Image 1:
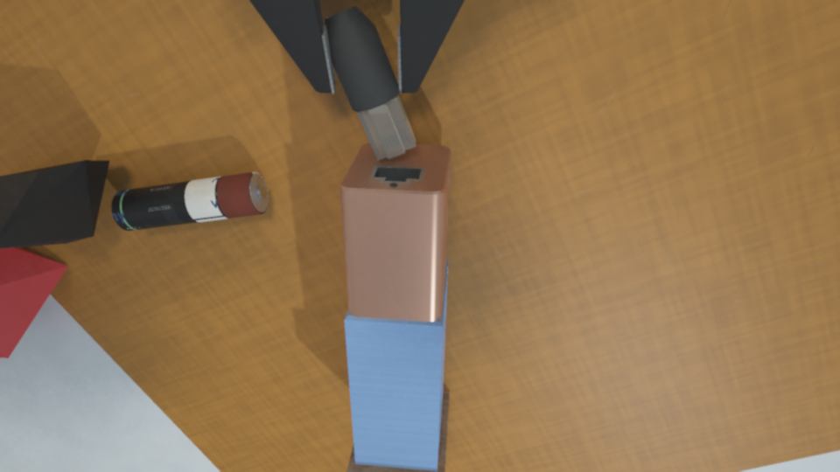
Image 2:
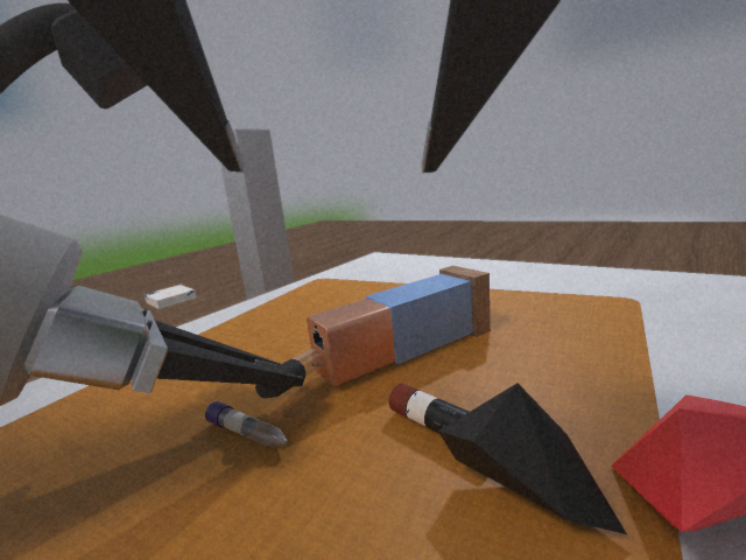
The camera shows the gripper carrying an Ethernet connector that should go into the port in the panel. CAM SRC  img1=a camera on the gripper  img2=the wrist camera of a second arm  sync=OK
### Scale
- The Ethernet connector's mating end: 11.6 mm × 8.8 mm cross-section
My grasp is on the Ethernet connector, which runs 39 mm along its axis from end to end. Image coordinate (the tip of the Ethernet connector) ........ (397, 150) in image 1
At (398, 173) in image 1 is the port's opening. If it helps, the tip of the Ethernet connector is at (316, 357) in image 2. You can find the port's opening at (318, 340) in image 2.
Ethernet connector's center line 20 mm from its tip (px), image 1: (369, 84)
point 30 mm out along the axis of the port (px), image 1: (396, 60)
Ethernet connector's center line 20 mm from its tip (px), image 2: (290, 373)
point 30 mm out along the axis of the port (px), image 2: (267, 358)
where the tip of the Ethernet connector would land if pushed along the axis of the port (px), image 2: (321, 355)
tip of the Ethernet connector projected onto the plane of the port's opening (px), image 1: (397, 161)

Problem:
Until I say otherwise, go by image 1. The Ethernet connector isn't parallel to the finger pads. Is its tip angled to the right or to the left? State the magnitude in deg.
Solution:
right, 21 degrees

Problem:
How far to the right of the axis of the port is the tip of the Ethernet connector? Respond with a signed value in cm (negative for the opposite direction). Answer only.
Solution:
0.0

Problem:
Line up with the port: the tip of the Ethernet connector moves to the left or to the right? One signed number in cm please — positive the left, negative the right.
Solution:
0.0

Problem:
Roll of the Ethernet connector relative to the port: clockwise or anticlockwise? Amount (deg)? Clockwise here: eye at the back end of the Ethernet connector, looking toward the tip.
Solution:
anticlockwise, 6 degrees

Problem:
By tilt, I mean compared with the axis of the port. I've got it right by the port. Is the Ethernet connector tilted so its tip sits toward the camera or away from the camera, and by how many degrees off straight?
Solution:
Tip toward the camera, 2°

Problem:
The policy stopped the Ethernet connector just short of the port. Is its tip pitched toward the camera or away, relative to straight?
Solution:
Its tip is pitched toward the camera.

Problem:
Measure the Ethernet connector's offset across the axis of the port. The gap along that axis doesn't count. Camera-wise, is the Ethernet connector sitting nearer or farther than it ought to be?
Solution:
farther

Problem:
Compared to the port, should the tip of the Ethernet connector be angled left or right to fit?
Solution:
Left.

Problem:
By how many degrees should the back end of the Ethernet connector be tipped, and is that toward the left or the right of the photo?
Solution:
21°, toward the right.
